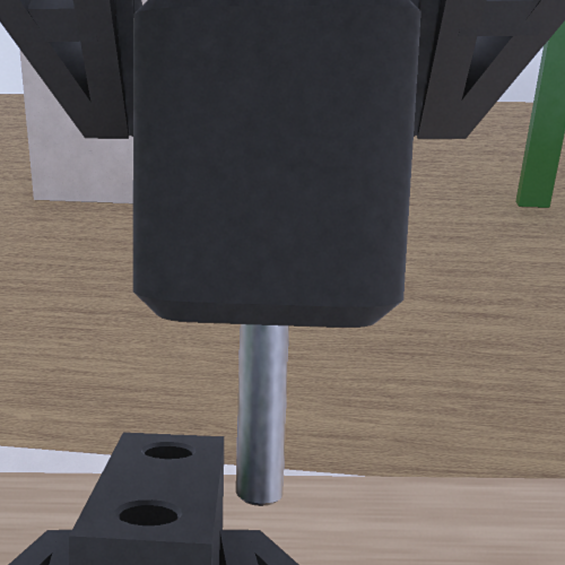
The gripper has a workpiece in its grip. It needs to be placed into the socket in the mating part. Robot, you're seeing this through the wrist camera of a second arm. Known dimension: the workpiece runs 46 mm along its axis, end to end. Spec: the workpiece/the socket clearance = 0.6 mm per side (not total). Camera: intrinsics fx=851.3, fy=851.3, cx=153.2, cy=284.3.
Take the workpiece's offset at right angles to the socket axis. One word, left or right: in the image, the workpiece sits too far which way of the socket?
right

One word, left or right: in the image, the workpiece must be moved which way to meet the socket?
left

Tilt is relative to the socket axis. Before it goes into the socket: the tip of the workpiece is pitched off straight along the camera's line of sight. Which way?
Away from the lens

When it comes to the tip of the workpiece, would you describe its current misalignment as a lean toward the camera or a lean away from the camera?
Away

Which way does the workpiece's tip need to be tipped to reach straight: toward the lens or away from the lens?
Toward the lens, by 3°.

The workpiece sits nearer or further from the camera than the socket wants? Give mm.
Nearer, 0.8 mm.

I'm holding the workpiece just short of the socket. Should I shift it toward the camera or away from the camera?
I should shift it away from the camera.
